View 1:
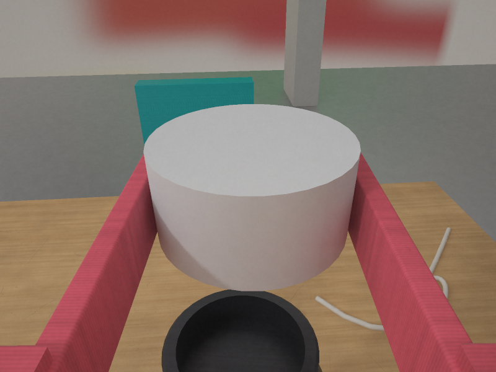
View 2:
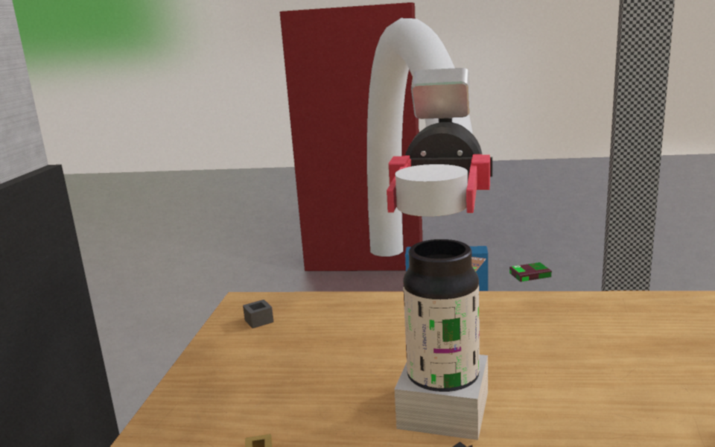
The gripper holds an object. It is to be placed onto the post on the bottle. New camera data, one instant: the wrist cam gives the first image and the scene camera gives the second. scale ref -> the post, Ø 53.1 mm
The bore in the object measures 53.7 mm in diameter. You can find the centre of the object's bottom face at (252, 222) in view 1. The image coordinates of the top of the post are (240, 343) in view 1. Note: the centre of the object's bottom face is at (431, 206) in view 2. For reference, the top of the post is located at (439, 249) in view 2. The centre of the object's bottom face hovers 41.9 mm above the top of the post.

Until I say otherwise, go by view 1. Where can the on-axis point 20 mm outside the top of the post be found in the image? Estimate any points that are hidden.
(239, 302)

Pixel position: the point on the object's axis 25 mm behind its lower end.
(251, 148)

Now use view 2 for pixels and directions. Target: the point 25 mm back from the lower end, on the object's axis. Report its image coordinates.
(431, 176)

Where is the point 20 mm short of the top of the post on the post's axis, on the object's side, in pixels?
(439, 226)

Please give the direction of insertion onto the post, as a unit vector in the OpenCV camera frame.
[0.06, 0.95, 0.31]

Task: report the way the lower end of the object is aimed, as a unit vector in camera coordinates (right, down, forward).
[0.06, 0.95, 0.30]

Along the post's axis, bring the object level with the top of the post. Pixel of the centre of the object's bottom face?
(433, 254)

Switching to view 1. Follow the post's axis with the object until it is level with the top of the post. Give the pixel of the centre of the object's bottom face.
(253, 315)

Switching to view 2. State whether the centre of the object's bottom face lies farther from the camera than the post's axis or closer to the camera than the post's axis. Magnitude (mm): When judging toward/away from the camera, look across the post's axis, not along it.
Closer, 11.5 mm
